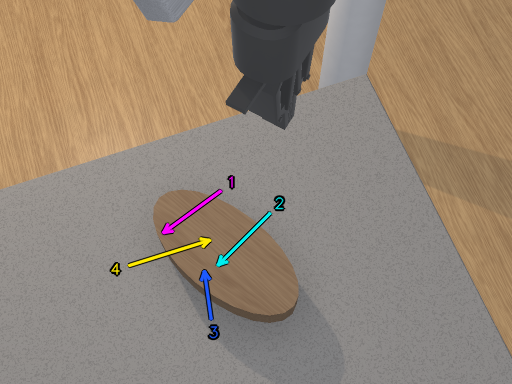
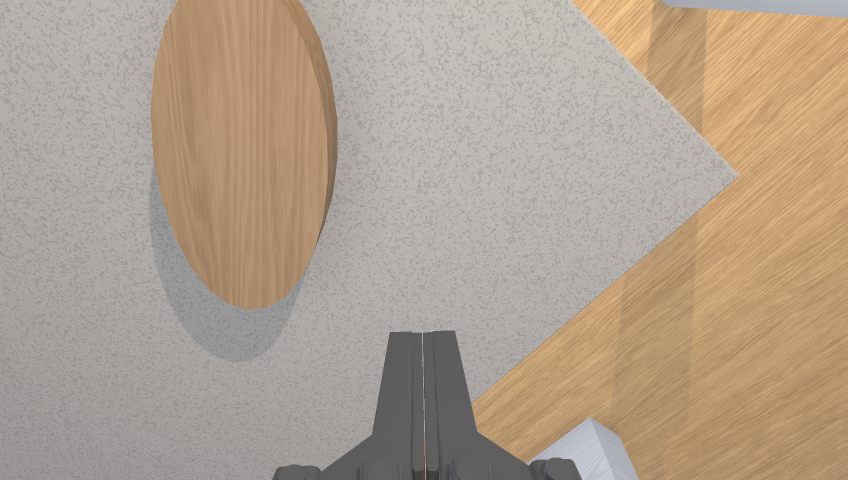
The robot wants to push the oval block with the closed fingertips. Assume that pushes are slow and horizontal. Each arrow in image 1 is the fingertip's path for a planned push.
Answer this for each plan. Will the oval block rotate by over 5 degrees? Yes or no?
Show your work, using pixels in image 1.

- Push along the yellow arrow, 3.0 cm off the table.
Center of mass: [224, 255]
Path: [129, 265] to [209, 240]
Looking along the push, its line passes 1.6 cm left of the center of mass.
Pushing on the left turns it clockwise.
Answer: Yes
